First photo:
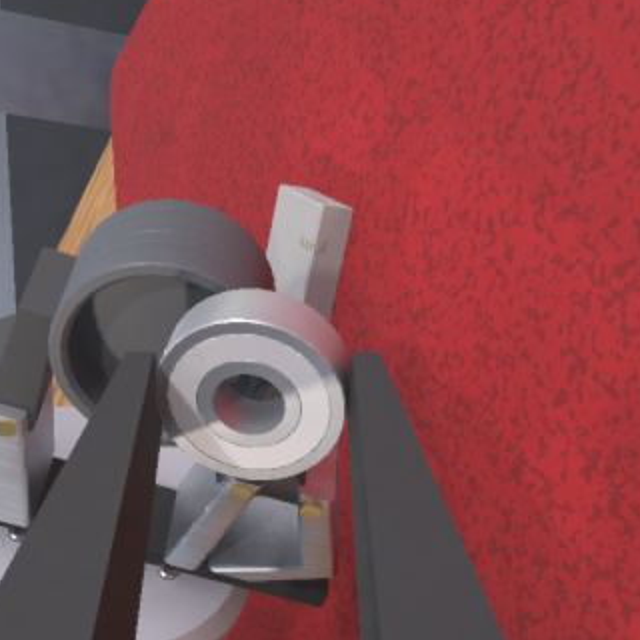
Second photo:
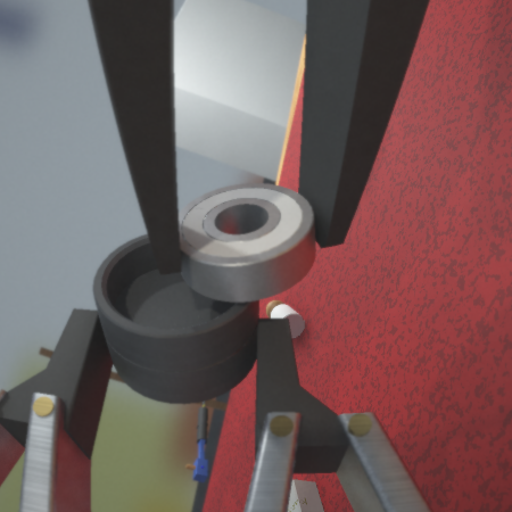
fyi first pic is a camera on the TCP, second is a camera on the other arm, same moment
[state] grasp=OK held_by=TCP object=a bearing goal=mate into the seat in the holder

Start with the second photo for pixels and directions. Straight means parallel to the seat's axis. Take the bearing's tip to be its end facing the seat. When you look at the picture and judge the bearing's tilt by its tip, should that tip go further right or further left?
The tip should go further left.
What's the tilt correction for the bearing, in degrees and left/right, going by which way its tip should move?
7° left
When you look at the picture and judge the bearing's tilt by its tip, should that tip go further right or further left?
The tip should go further left.
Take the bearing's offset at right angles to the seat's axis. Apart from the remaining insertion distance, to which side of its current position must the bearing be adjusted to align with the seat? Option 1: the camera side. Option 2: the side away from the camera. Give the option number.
1
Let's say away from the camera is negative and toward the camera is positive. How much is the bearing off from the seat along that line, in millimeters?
-3.1 mm
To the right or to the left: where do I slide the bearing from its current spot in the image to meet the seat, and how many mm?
To the left, 16.7 mm
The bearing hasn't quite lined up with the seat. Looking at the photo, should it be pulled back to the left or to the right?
It should be pulled back to the left.
